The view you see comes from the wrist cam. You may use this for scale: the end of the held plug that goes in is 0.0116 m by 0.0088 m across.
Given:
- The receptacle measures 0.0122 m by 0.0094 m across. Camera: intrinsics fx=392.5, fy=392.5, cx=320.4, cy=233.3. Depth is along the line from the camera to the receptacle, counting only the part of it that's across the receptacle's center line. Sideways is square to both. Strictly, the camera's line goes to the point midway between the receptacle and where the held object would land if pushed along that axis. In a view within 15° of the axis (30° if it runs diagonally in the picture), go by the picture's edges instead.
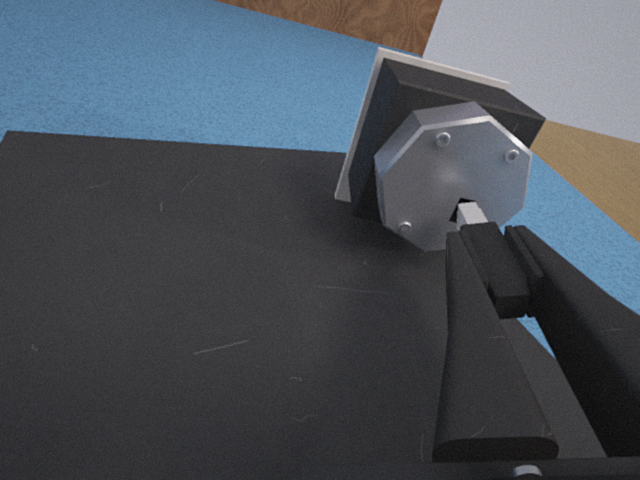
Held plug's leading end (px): [465, 214]
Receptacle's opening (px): [462, 211]
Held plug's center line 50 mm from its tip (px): [510, 305]
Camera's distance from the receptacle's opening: 18.0 cm
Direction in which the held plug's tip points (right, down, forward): [0.03, -0.59, 0.81]
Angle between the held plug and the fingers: 2°
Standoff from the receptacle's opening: 9.5 mm
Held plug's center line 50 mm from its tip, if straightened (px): [514, 302]
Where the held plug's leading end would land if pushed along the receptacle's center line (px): [459, 203]

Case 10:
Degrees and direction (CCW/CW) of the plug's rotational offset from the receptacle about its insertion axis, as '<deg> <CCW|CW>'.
22 CCW

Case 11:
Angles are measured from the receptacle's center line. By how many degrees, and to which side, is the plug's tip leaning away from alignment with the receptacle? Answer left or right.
2 degrees, right

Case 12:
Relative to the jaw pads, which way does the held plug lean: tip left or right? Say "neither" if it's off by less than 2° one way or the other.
neither

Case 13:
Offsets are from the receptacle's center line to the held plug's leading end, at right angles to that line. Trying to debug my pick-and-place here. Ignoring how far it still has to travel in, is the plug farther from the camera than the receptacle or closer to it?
Closer

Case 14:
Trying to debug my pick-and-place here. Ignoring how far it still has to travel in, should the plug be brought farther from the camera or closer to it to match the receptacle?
Farther

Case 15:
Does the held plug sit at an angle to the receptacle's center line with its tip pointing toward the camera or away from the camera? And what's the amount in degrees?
Toward, 1°
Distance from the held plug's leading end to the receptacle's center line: 4.5 mm
